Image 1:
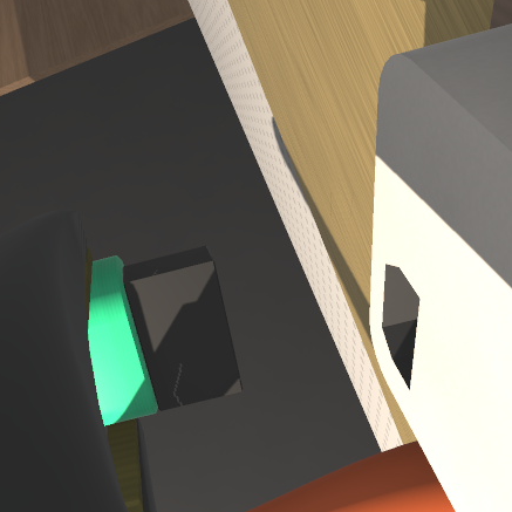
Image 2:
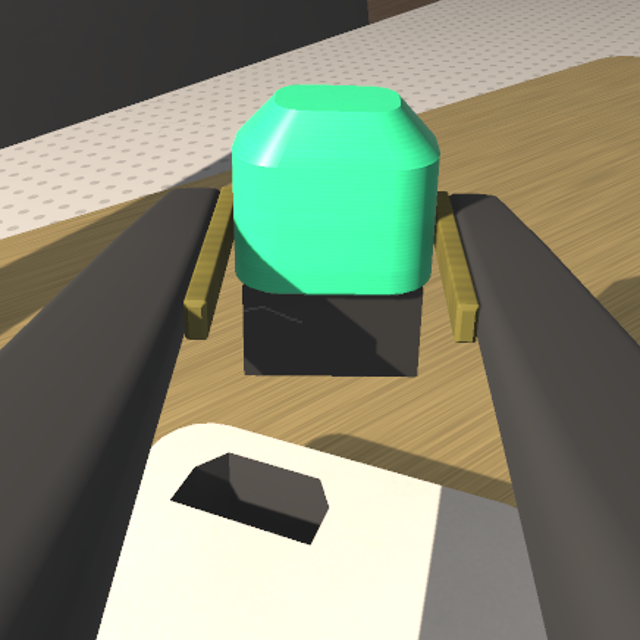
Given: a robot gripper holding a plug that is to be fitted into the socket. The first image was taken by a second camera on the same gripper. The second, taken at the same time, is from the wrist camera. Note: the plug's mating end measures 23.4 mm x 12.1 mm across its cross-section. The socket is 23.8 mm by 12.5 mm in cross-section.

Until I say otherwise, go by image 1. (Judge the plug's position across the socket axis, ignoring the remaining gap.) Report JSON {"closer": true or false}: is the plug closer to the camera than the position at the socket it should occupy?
{"closer": true}
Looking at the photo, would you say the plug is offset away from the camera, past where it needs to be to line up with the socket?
No
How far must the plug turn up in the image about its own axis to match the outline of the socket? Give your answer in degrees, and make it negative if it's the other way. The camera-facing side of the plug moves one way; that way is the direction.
-21
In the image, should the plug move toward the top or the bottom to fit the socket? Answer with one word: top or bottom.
bottom
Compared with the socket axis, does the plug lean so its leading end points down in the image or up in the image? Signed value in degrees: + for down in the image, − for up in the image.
0
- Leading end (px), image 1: (223, 312)
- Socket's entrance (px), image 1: (398, 321)
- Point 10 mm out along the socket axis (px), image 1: (341, 335)
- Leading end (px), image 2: (331, 350)
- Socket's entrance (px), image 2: (256, 492)
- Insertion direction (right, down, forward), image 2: [-0.04, 0.93, 0.36]
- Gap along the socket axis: 29 mm
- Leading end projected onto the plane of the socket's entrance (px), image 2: (327, 509)
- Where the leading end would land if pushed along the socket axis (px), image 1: (399, 269)
